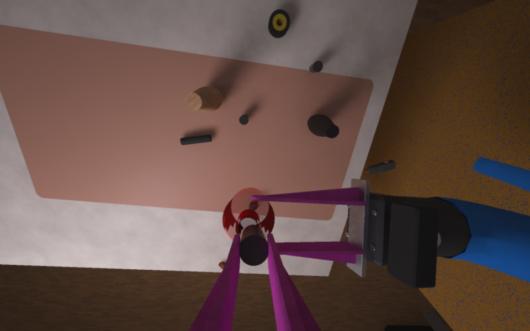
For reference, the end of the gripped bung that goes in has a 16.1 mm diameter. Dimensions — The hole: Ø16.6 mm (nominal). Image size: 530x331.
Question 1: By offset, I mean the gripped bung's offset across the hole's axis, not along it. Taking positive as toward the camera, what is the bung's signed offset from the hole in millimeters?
+2.2 mm

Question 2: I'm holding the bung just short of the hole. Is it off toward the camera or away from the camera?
It's off toward the camera.

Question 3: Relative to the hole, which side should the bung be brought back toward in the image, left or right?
Left

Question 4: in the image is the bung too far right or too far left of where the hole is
too far right

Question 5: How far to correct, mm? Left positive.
4.0 mm
